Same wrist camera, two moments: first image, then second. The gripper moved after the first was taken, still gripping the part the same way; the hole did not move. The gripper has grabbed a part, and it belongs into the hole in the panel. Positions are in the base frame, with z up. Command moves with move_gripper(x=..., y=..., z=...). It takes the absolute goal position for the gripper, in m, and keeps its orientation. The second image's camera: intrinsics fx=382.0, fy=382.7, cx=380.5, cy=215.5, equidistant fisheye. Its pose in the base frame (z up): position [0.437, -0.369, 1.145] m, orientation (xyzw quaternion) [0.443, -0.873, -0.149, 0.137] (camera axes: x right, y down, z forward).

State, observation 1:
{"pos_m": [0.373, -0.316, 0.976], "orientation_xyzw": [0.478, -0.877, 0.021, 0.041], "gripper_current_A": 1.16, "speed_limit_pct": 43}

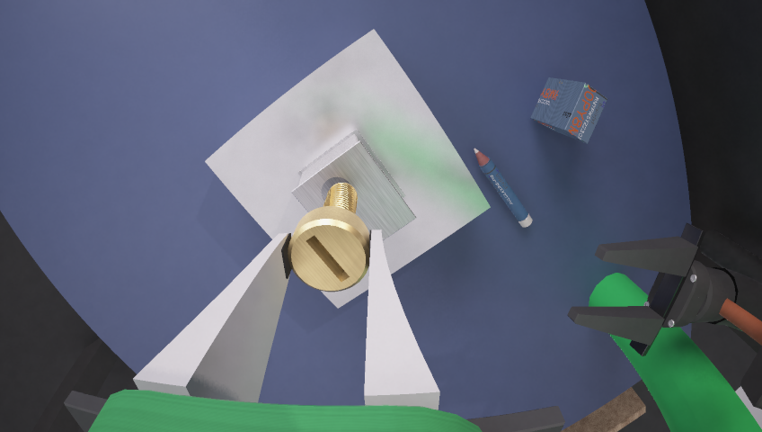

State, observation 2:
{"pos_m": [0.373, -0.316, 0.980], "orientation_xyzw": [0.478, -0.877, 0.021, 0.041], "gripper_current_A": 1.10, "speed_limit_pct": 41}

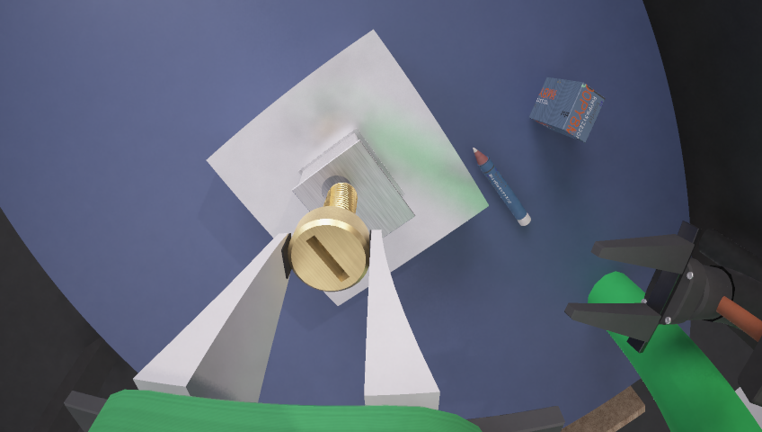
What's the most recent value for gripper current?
1.10 A

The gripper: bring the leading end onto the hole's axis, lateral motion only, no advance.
move_gripper(x=0.375, y=-0.313, z=0.980)

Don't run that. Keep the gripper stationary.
move_gripper(x=0.373, y=-0.316, z=0.980)

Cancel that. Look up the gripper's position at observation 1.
[0.373, -0.316, 0.976]
